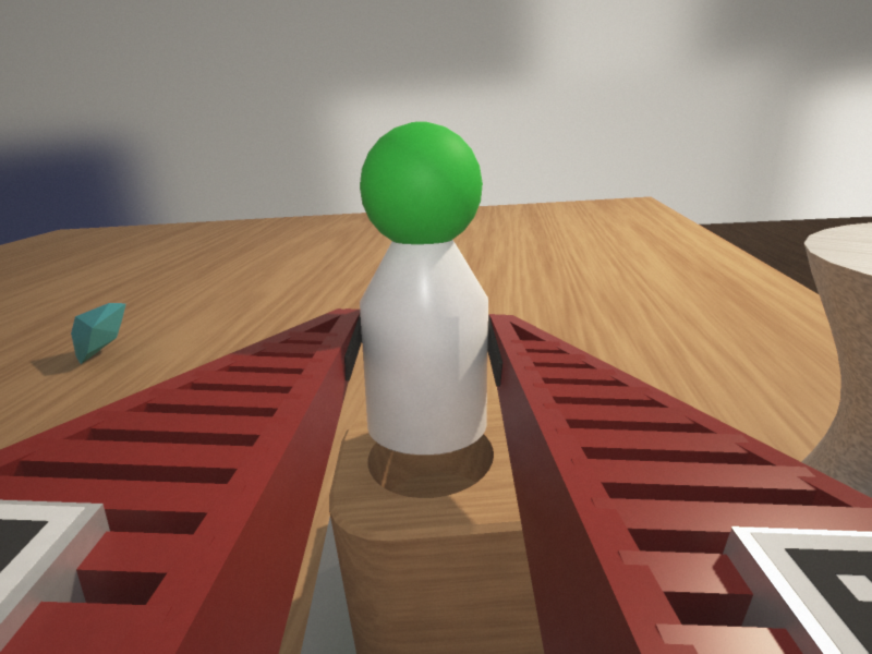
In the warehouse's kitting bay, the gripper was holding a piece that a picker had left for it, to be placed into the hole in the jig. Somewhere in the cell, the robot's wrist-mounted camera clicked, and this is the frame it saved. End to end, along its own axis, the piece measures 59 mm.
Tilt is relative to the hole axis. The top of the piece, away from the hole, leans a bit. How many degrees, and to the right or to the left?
3.5° to the right
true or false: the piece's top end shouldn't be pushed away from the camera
true
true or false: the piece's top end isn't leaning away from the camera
false
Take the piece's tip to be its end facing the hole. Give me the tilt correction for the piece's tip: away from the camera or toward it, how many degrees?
Away from the camera, 4.6°
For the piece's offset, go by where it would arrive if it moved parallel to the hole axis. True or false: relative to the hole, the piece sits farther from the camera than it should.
True
